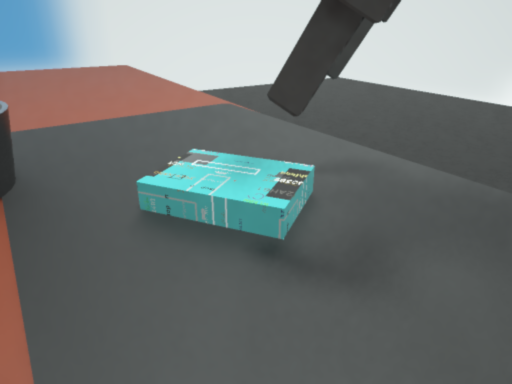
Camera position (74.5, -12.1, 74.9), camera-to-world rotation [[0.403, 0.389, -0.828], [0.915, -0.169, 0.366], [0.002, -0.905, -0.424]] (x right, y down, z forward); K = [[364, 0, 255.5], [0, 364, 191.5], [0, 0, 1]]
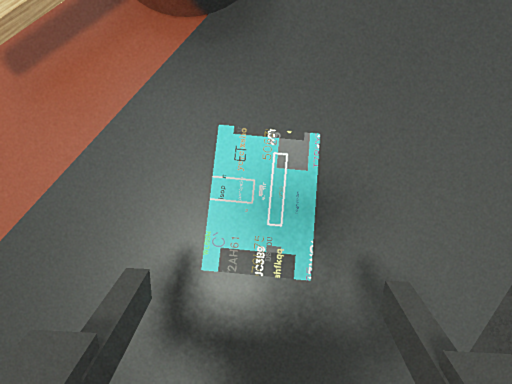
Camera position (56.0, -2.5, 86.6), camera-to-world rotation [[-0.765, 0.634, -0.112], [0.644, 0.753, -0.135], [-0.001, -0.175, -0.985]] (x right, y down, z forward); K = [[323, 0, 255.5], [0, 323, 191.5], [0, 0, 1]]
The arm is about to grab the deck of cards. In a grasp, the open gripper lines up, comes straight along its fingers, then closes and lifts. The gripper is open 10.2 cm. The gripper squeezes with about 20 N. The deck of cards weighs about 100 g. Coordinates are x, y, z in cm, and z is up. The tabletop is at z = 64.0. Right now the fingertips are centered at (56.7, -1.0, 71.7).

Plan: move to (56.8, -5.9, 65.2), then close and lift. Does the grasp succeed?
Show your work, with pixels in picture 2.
Open fingertips: (137, 215) and (291, 222)
Their height above the table: 1.2 cm
Way in: a finger hits the deck of cards at (294, 238).
Answer: No.

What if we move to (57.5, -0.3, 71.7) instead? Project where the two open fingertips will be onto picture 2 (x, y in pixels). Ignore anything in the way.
(147, 306) and (379, 318)

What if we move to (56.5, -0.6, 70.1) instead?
(170, 282) and (377, 292)
